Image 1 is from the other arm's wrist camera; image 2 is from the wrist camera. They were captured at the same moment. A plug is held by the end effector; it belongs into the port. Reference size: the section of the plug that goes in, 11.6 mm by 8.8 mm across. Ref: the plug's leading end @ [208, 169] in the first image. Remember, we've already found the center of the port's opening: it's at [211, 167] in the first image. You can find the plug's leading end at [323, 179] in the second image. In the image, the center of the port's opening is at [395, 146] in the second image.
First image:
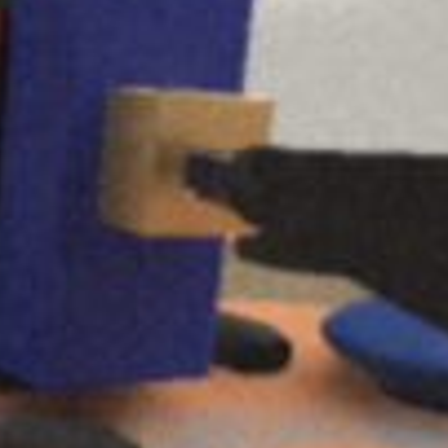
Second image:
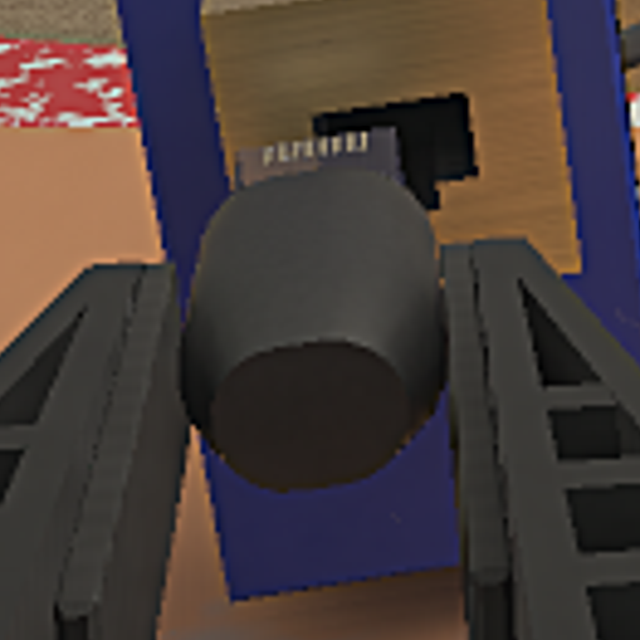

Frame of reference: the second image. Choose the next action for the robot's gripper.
Move the plug 5.4 mm right. Then push it straight in.
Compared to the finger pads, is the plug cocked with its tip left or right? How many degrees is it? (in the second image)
0°
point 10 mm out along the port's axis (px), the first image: [243, 175]
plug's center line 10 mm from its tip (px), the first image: [241, 177]
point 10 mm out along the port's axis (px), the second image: [397, 192]
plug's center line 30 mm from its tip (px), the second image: [313, 355]
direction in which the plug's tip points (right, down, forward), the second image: [-0.10, -0.24, 0.97]
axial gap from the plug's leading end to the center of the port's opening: 6.4 mm
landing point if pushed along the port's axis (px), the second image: [325, 150]
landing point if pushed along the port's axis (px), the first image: [188, 164]
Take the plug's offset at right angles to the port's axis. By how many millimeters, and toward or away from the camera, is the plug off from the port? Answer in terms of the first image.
5.4 mm toward the camera.
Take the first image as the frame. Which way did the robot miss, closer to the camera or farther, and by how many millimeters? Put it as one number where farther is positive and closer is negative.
-5.4 mm
